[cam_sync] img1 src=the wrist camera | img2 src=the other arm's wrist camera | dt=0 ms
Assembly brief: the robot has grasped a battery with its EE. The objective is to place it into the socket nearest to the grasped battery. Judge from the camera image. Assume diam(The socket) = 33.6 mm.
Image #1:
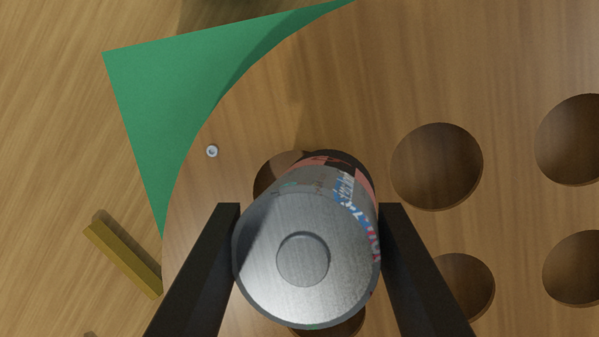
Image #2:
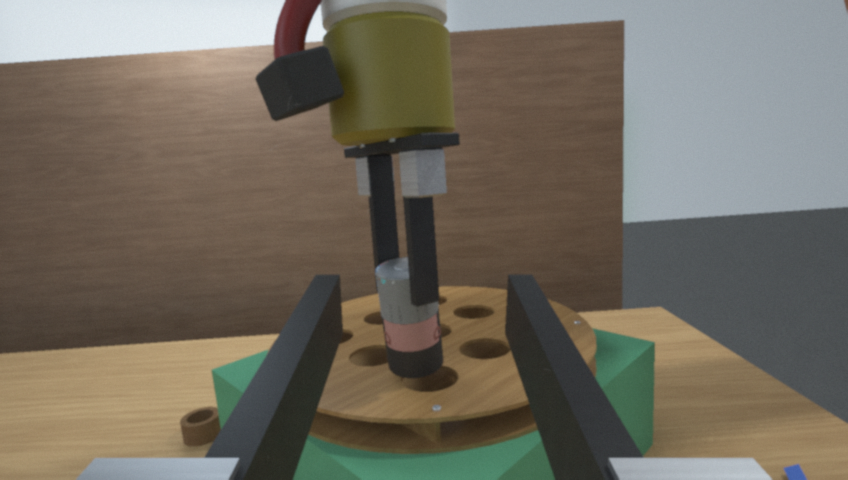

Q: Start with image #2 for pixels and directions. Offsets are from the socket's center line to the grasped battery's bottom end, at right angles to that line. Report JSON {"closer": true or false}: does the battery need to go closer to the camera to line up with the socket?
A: {"closer": true}
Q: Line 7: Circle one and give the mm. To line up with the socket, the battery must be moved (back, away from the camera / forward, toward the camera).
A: Forward, toward the camera, 8.6 mm
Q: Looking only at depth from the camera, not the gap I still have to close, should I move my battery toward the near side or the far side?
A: Toward the near side.
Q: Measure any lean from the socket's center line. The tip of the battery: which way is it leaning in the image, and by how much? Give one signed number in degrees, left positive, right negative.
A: -1.9°
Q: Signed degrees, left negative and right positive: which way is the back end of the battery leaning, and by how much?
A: -1.9°
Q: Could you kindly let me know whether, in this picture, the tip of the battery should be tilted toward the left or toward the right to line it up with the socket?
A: The tip should be tilted toward the left.
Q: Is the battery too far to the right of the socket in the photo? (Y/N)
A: N
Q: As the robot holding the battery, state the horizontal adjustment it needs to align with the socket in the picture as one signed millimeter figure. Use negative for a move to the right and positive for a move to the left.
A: -7.3 mm
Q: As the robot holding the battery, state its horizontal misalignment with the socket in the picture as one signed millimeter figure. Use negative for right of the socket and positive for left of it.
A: +7.3 mm
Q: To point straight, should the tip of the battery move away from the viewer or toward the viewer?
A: toward
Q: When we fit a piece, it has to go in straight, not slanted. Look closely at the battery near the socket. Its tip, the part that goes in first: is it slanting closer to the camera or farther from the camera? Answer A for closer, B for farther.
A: B
